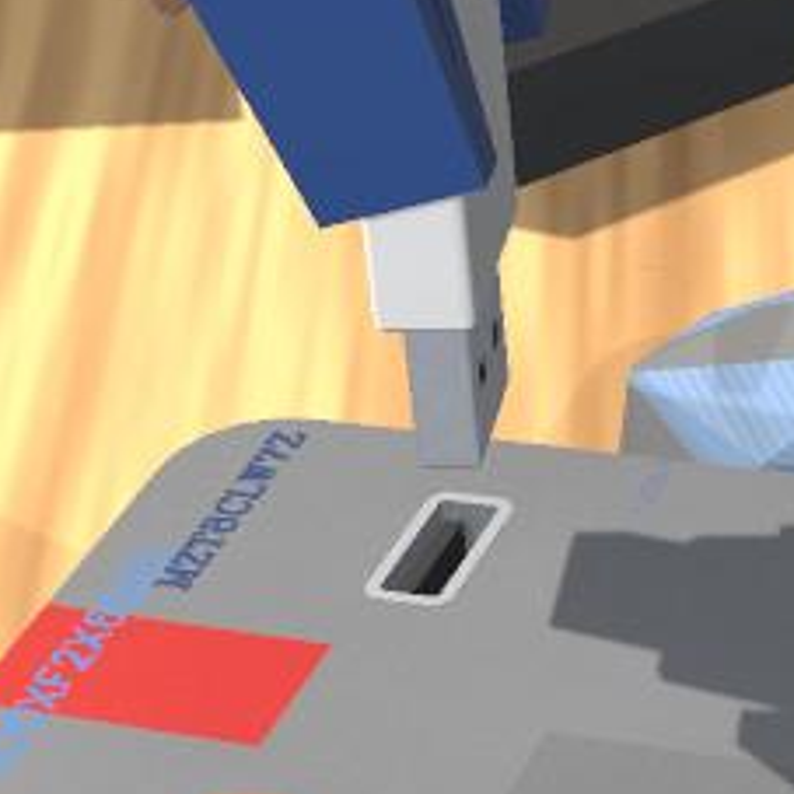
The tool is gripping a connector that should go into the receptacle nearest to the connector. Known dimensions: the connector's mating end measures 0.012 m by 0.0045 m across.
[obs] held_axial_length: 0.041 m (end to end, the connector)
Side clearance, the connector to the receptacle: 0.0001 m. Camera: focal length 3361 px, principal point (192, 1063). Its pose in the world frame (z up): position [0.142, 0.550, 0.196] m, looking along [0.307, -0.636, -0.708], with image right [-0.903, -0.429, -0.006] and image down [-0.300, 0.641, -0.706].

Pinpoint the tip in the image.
(465, 423)
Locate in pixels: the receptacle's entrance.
(439, 548)
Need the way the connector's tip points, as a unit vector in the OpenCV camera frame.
[0.15, 0.75, 0.65]
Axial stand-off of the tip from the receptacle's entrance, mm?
11.1 mm
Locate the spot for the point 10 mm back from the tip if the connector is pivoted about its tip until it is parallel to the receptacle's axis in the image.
(450, 298)
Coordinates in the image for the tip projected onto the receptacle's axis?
(423, 417)
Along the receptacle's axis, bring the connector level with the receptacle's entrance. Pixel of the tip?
(479, 554)
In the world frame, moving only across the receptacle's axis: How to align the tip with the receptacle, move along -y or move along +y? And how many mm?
0.2 mm -y
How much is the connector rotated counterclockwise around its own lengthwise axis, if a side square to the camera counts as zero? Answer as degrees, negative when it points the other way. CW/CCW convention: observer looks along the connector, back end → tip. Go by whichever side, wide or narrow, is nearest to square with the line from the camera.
-13.5
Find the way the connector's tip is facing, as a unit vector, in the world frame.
[-0.16, 0.01, -0.99]
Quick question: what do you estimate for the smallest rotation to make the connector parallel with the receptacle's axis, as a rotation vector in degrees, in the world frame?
[0, 0, 0]
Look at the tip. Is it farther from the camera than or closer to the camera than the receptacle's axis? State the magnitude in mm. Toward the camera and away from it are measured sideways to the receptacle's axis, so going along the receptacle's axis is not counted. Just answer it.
1.6 mm closer
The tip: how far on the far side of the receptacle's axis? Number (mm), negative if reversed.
-1.6
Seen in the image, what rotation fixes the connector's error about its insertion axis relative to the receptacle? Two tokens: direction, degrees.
clockwise 11.9
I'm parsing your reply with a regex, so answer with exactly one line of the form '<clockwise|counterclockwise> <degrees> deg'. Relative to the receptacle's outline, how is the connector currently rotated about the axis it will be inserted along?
counterclockwise 11.9 deg
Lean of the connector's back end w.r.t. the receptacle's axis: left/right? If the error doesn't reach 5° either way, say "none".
none
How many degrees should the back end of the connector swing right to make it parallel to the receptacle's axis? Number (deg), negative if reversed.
-0.3
